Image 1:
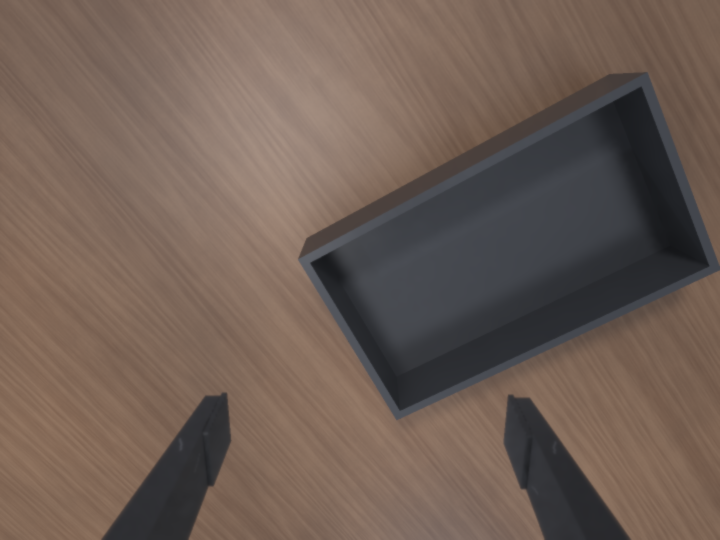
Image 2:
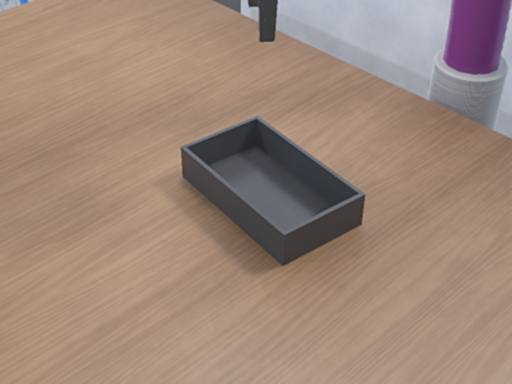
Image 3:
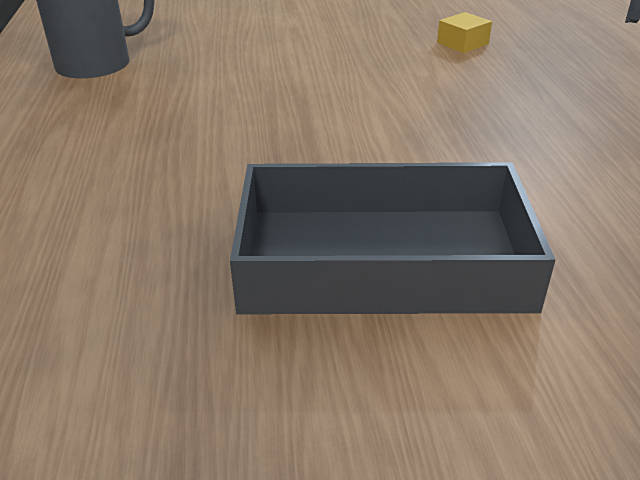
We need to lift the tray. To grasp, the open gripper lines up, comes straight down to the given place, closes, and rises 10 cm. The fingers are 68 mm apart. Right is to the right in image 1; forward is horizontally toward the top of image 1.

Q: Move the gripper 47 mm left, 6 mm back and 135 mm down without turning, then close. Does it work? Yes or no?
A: Yes

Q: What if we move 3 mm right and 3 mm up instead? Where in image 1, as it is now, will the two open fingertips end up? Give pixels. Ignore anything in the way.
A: (240, 424) and (522, 426)
